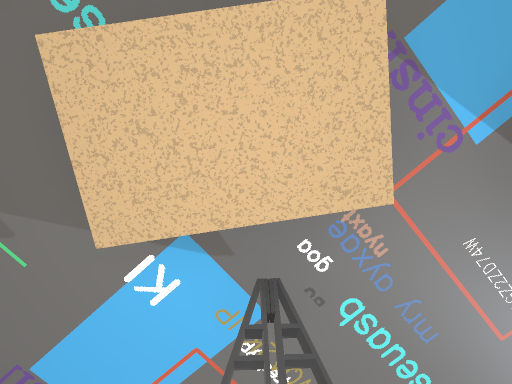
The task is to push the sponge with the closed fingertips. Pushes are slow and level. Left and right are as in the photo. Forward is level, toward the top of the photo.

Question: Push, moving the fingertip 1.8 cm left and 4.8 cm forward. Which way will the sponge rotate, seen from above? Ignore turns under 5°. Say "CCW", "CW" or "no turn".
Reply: CW

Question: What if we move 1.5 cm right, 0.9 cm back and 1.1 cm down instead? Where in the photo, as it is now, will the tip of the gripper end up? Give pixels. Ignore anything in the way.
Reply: (295, 288)
